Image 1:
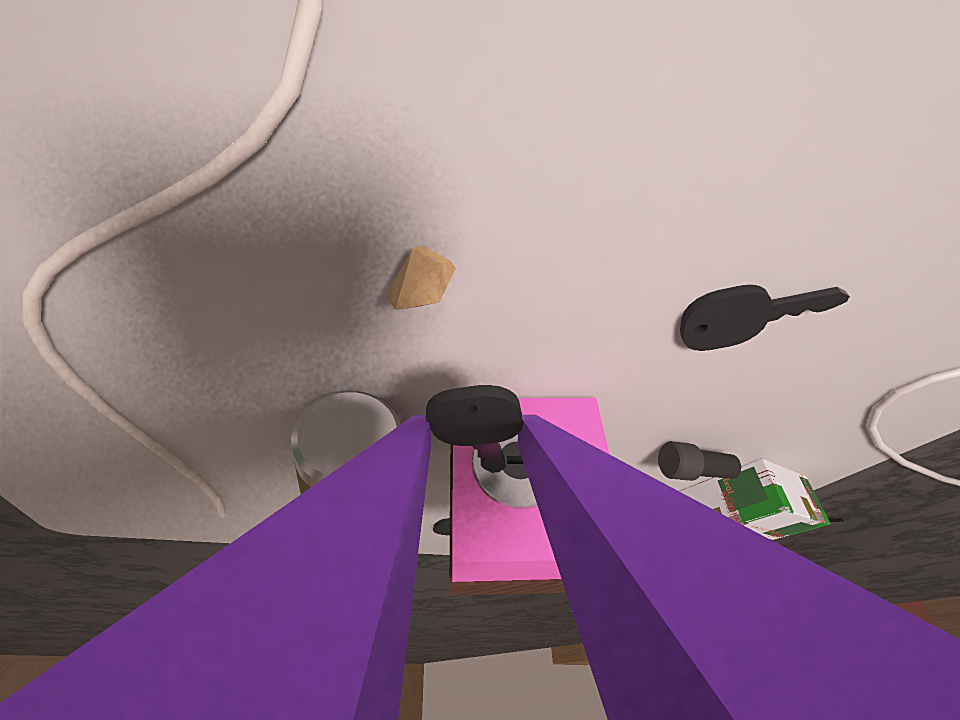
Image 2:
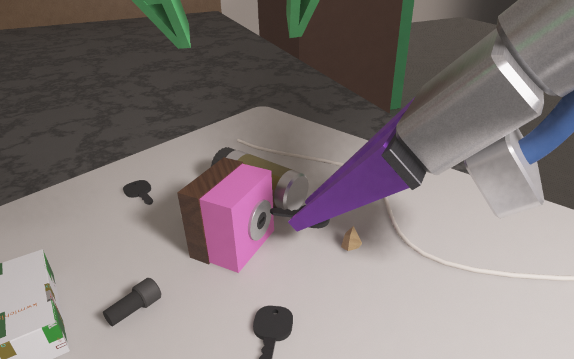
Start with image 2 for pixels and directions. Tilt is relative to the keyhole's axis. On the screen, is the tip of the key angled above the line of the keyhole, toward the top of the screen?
No
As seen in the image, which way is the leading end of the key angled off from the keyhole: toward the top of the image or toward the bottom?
bottom
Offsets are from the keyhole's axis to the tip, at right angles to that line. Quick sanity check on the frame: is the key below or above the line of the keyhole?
Above
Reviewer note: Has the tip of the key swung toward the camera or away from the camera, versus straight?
The tip has swung 11° toward the camera.
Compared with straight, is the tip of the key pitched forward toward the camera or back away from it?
The tip is pitched forward toward the camera.
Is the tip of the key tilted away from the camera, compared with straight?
No
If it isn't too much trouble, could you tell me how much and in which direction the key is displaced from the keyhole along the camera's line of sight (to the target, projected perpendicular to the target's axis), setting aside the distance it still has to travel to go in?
3.4 mm away from the camera
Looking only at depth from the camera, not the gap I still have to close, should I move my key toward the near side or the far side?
Toward the near side.
